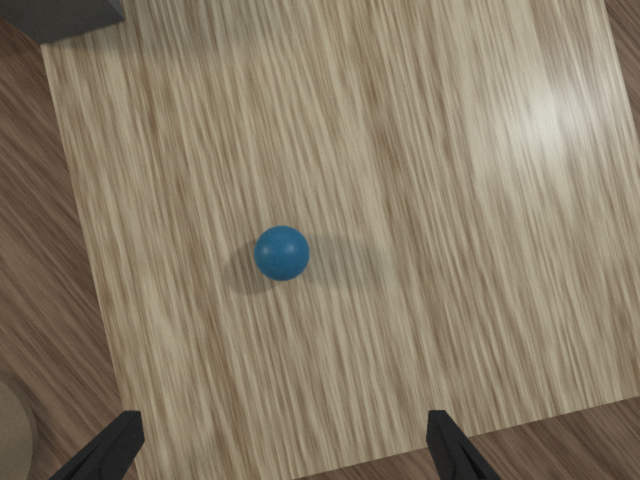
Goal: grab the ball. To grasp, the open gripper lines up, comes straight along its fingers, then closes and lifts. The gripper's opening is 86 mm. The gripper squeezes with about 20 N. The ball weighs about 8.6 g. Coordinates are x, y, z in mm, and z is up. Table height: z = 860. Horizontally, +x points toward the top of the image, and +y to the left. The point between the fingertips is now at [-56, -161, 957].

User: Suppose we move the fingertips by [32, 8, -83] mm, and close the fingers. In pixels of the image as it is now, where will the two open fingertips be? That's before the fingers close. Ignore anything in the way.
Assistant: [206, 285] and [363, 285]

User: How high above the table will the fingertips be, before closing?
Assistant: 14 mm

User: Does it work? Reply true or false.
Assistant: false
